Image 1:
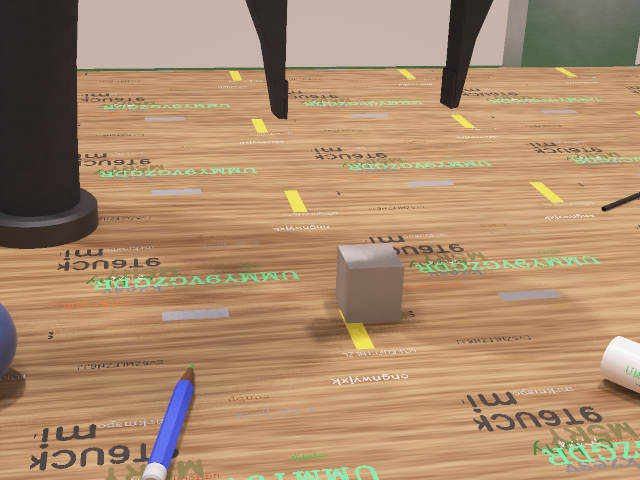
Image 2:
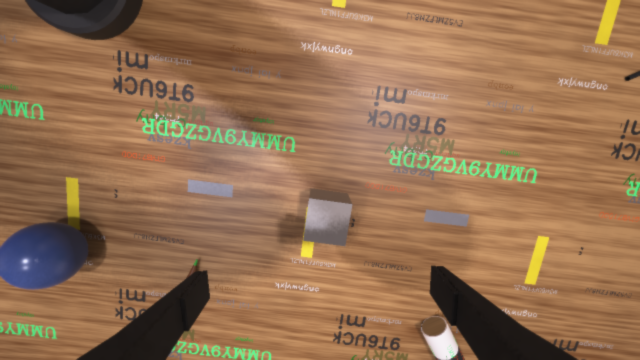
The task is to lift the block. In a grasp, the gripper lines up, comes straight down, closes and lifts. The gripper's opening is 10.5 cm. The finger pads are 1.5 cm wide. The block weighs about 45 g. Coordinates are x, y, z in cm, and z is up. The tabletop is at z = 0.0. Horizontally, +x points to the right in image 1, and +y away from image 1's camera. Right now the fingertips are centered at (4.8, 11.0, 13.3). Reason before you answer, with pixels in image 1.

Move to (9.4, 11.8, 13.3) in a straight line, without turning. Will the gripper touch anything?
Path of the gripper's tip: (366, 110) to (440, 109)
Height above the table: 13.3 cm to 13.3 cm
Nothing is in the way.
Answer: No
